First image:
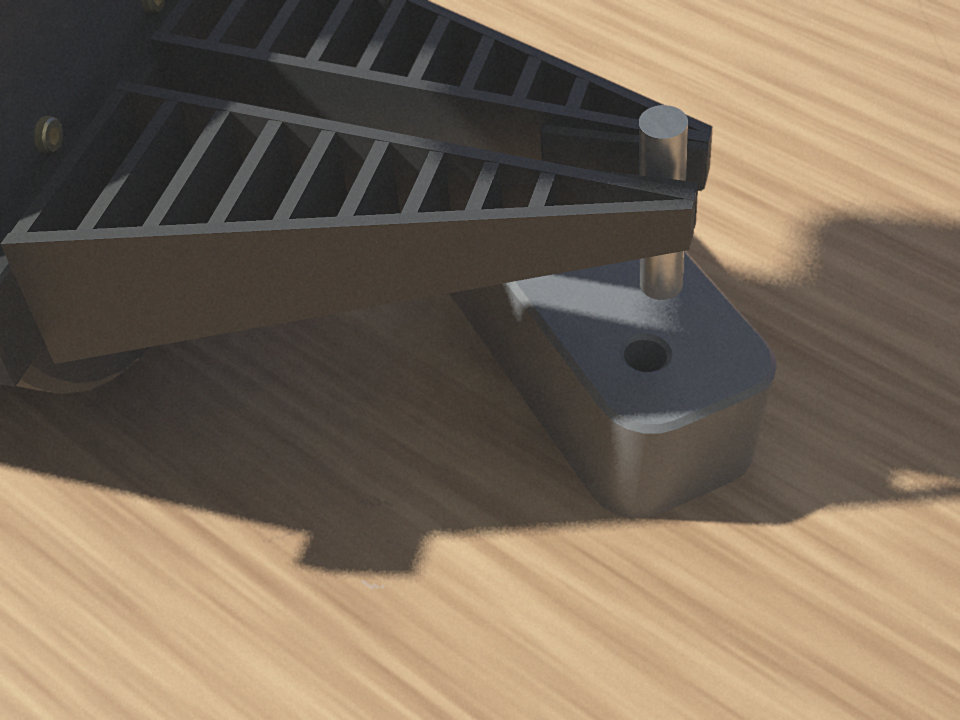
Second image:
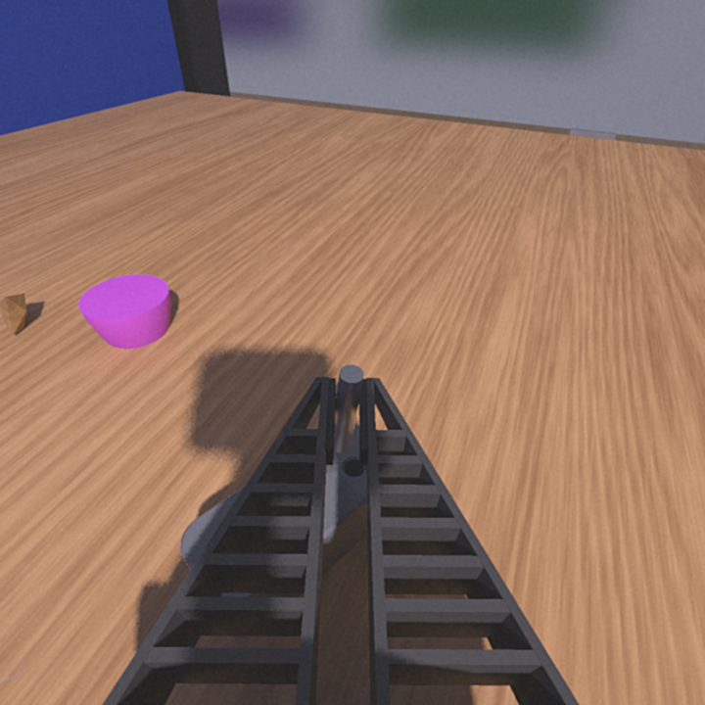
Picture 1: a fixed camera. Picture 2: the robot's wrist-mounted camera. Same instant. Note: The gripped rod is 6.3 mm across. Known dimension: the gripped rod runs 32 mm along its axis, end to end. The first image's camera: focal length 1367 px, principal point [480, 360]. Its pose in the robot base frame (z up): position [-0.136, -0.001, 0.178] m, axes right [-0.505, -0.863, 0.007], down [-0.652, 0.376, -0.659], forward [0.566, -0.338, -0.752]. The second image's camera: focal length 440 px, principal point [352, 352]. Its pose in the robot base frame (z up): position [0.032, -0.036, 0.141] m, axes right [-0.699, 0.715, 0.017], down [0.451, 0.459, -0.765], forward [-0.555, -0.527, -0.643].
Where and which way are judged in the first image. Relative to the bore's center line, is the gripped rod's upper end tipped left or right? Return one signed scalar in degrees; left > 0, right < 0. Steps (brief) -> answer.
Tip at [661, 283]
30 mm back along its center line: [663, 133]
If it were straight, that would be at [685, 123]
The difference has a component of 20.9 px left
At about 7.69 px/mm, that's 20.9 / 7.69 = 2.7 mm
Its upper end leans asin(2.7 / 30) = 5° that way, so its tip points right
Answer: 5

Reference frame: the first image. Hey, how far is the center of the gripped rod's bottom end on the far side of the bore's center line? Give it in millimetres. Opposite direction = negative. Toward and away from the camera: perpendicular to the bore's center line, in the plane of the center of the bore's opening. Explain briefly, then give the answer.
The first image: tip at [661, 283], bore at [645, 352]
The second image: tip at [340, 443], bore at [354, 466]
Let g be the gap along the axis, d the offset away from the first image's camera, and s the offset to the right in the first image
s ≈ 0.7 mm
In the first image it looks 10.4 mm out along the axis: 0.67 g + 0.74 d = 10.4
In the second image it looks -4.2 mm across the axis (right is positive): -0.99 d - 0.11 s = -4.2
Solving: g = 10.9 mm, d = 4.2 mm
Answer: 4.2

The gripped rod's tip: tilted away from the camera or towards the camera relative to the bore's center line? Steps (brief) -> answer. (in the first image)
Tip at [661, 283]
30 mm back along its center line: [663, 133]
If it were straight, that would be at [685, 123]
The difference has a component of 11.5 px towards the camera
At about 4.85 px/mm, that's 11.5 / 4.85 = 2.4 mm
Its upper end leans asin(2.4 / 30) = 5° that way, so its tip points away from the camera
Answer: Away
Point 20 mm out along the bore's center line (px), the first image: [659, 258]
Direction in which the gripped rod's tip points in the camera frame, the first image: [0.10, 0.61, 0.79]
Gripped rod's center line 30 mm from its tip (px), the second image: [350, 378]
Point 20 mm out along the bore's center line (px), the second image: [355, 425]
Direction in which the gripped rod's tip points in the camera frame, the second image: [-0.10, 0.70, 0.70]
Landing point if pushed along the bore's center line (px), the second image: [340, 465]
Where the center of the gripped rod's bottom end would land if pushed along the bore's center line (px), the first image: [653, 333]

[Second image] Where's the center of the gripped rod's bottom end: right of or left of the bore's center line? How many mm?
Left, 4.2 mm

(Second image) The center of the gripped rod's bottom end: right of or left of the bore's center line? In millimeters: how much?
Left, 4.2 mm
